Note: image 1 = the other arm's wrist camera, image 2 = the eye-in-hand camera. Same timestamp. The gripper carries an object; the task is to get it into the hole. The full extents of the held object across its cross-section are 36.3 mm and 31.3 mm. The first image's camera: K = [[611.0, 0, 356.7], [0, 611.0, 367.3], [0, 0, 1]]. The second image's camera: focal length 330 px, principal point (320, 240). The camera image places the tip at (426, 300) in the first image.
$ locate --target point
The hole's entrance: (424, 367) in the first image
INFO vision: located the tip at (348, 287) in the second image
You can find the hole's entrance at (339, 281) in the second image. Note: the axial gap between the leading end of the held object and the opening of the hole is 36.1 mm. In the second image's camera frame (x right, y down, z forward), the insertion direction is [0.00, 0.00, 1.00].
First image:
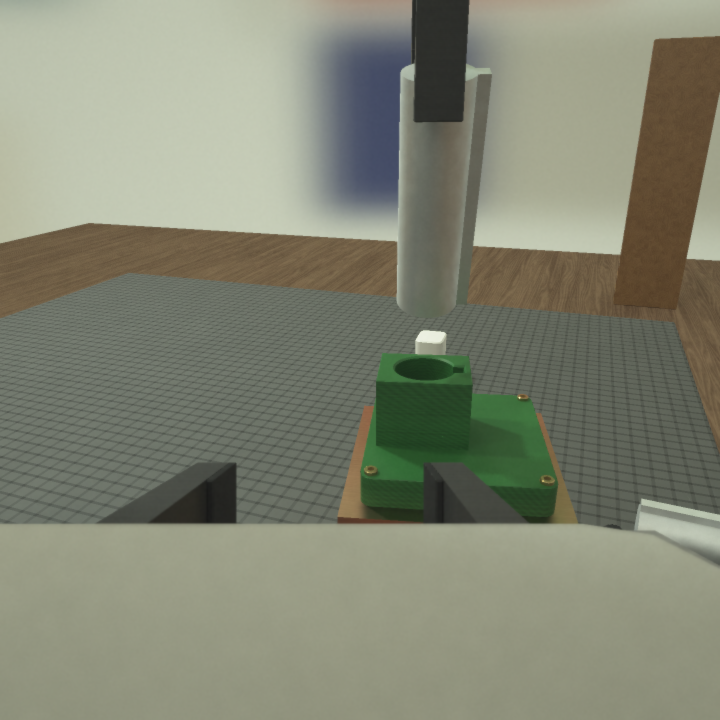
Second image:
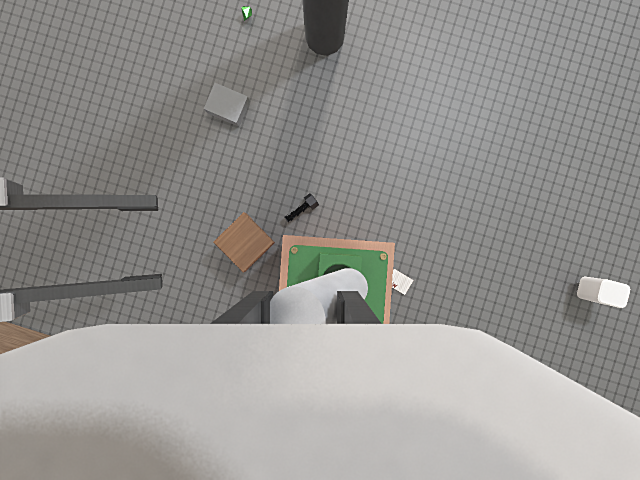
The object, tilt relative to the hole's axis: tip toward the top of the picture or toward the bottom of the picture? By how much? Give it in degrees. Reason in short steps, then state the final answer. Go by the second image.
Tip at (348, 287)
50 mm back along its center line: (331, 297)
If it were straight, that would be at (355, 298)
The difference has a component of 0.1 px toward the top of the picture
At about 1.5 px/mm, that's 0.1 / 1.5 = 0.1 mm
Its tail end leans asin(0.1 / 50) = 0° that way
Answer: 0°

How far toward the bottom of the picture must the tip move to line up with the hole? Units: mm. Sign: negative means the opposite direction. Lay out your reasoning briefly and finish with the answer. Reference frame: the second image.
Tip at (348, 287), hole at (339, 281)
Gap along the axis ≈ 36.1 mm
Pushed straight in, it lands at (345, 281)
Its miss has a component of 0.1 px toward the bottom of the picture
Scale that way ≈ 1.08 px/mm
Offset = 0.1 / 1.08 = 0.1 mm
Answer: -0.1

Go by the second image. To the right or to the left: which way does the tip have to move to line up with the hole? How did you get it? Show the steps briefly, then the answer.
Tip at (348, 287), hole at (339, 281)
Gap along the axis ≈ 36.1 mm
Pushed straight in, it lands at (345, 281)
Its miss has a component of 6.2 px to the right
Scale that way ≈ 1.08 px/mm
Offset = 6.2 / 1.08 = 5.7 mm
Answer: Left

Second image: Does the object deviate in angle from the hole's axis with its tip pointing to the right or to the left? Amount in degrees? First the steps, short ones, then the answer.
Tip at (348, 287)
50 mm back along its center line: (331, 297)
If it were straight, that would be at (355, 298)
The difference has a component of 23.8 px to the left
At about 1.5 px/mm, that's 23.8 / 1.5 = 15.9 mm
Its tail end leans asin(15.9 / 50) = 19° that way, so its tip points to the right
Answer: 19° right

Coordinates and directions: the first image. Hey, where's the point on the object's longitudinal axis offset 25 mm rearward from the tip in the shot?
(428, 258)

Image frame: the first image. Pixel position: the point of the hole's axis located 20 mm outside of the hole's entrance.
(425, 332)

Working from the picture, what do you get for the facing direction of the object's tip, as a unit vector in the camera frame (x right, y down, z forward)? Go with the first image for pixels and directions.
[0.03, 0.75, 0.66]

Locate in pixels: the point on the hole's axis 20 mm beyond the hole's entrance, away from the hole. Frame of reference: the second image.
(340, 284)

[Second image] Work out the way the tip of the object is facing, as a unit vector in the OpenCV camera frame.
[0.32, 0.00, 0.95]

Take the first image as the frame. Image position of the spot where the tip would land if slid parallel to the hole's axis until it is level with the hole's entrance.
(424, 363)

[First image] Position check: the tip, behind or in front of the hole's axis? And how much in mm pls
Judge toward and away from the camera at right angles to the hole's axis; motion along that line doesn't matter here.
5.8 mm behind

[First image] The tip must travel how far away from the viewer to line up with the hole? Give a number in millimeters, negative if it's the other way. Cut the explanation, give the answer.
-5.8
